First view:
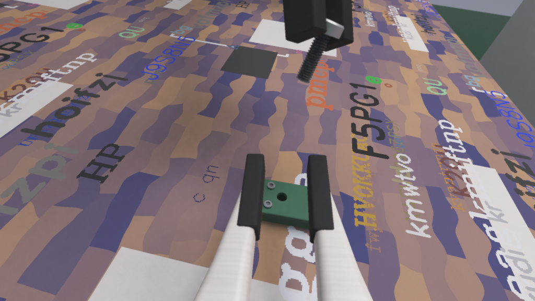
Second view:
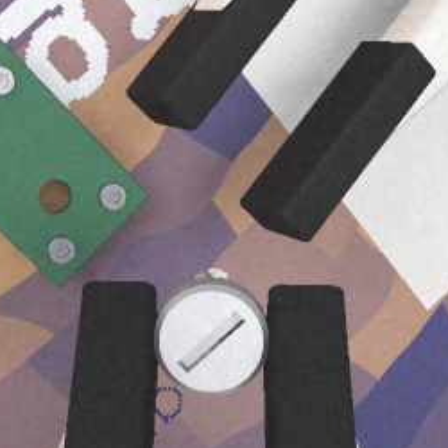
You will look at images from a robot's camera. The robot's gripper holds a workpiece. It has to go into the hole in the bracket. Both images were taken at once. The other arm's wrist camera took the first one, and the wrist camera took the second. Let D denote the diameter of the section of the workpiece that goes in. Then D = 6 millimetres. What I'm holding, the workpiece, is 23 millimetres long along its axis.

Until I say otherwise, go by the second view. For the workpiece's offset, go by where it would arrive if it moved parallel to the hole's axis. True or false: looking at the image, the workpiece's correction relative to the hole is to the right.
False

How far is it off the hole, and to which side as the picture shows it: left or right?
1.5 mm to the right

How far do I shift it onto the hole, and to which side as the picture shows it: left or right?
1.5 mm to the left

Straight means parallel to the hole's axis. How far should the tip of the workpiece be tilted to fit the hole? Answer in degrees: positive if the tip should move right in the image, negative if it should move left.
-21°

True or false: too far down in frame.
True
